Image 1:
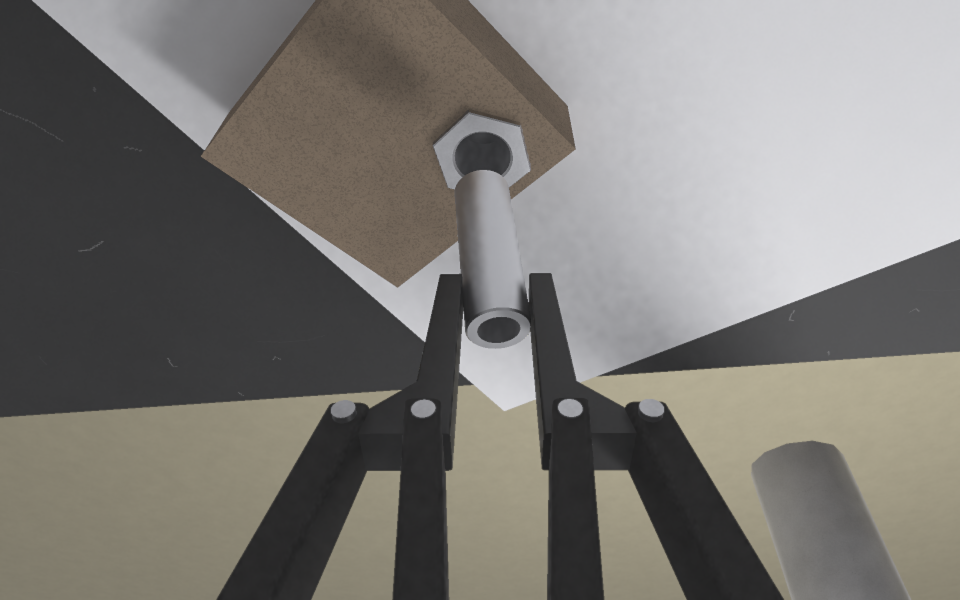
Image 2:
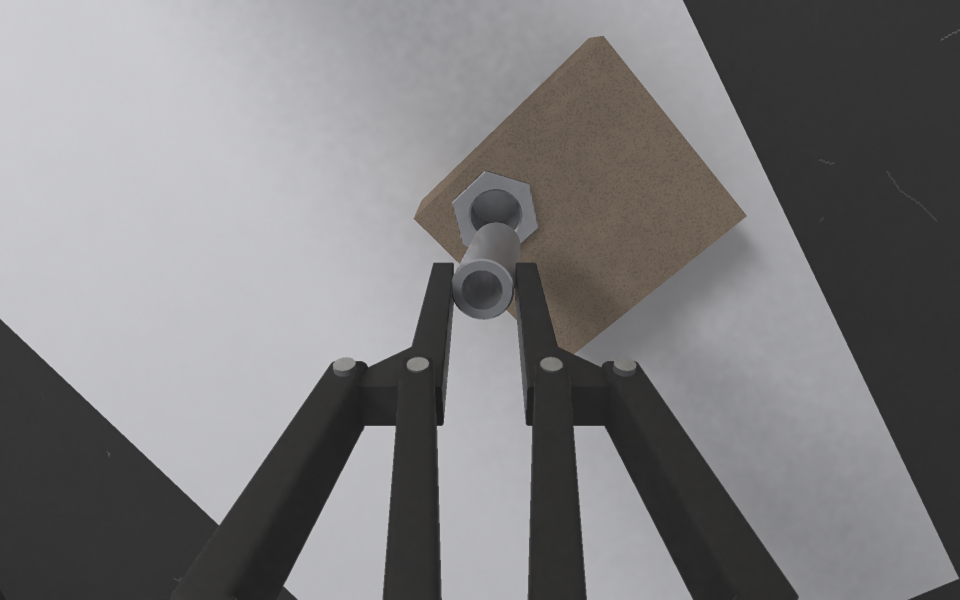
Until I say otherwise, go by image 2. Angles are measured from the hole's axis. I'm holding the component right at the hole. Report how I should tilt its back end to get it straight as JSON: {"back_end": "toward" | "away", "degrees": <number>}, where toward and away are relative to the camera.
{"back_end": "away", "degrees": 5.2}

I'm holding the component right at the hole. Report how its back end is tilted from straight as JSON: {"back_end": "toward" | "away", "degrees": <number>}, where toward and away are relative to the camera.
{"back_end": "toward", "degrees": 5.2}

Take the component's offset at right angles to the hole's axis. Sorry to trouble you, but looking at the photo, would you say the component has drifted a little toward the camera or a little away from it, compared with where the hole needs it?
away

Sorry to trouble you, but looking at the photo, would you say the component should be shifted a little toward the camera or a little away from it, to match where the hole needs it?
toward

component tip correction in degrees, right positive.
-4.8
